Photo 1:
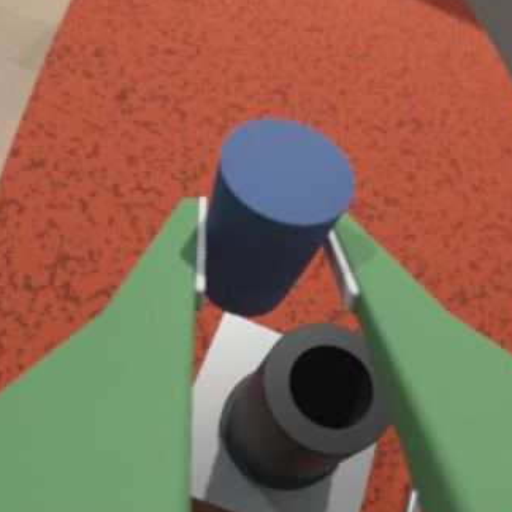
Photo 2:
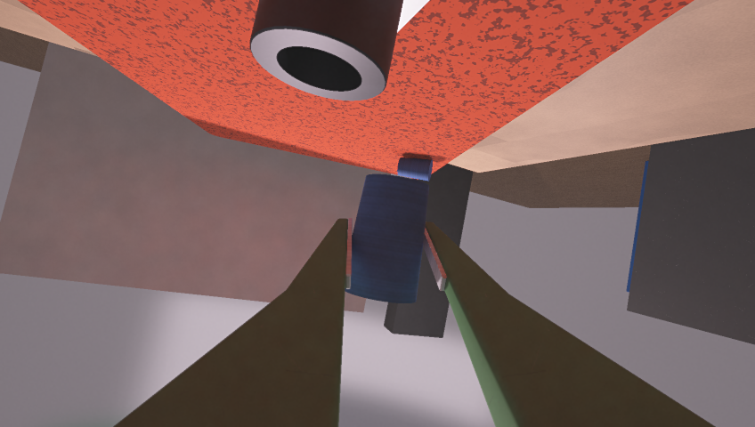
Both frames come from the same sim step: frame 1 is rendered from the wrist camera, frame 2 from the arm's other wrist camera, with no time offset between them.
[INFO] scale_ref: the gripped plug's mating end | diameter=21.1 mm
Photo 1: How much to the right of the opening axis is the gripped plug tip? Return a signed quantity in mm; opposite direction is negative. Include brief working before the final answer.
Tip at (243, 275), opening at (332, 386)
Gap along the axis ≈ 20.9 mm
Pushed straight in, it lands at (221, 320)
Its miss has a component of 109.8 px to the left
Scale that way ≈ 4.1 px/mm
Offset = 109.8 / 4.1 = 26.8 mm
Final answer: -26.8
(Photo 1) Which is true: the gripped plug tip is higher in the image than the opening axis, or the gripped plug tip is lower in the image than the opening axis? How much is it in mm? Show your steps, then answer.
Tip at (243, 275), opening at (332, 386)
Gap along the axis ≈ 20.9 mm
Pushed straight in, it lands at (221, 320)
Its miss has a component of 56.3 px toward the top of the picture
Scale that way ≈ 3.87 px/mm
Offset = 56.3 / 3.87 = 14.5 mm
Final answer: higher, 14.5 mm
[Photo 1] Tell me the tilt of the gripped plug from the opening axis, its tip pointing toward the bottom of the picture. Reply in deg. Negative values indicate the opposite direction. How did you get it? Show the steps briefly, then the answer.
Tip at (243, 275)
30 mm back along its center line: (283, 181)
If it were straight, that would be at (287, 181)
The difference has a component of 0.5 px toward the bottom of the picture
At about 4.62 px/mm, that's 0.5 / 4.62 = 0.1 mm
Its tail end leans asin(0.1 / 30) = 0° that way
Final answer: 0
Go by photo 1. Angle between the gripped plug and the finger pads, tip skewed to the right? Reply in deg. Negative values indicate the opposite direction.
-8
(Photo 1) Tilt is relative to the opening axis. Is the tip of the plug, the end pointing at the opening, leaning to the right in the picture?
Yes
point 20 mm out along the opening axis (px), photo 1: (368, 352)
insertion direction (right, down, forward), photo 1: [-0.25, 0.63, 0.74]
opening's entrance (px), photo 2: (320, 71)
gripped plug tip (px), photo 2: (397, 181)
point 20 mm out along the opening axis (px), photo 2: (303, 147)
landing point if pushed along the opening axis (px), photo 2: (410, 114)
